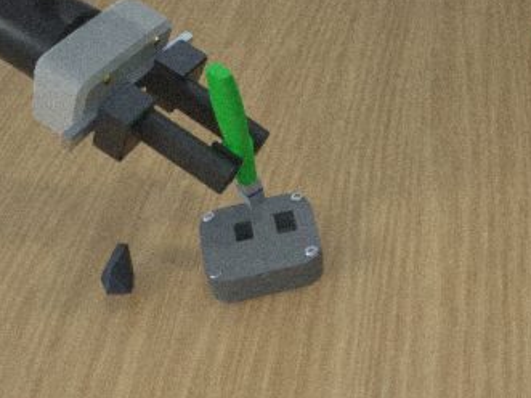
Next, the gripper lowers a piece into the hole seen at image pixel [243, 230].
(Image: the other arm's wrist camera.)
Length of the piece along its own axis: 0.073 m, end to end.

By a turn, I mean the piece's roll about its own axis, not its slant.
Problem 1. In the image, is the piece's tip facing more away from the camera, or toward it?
Away

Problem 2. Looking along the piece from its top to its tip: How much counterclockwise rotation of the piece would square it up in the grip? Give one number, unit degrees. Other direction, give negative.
29

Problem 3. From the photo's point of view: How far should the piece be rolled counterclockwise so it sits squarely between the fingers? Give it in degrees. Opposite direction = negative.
29

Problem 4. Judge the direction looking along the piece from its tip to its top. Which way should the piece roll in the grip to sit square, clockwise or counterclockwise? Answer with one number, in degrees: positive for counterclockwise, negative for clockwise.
-29

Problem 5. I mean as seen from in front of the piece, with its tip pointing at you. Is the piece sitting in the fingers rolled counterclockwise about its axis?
Yes
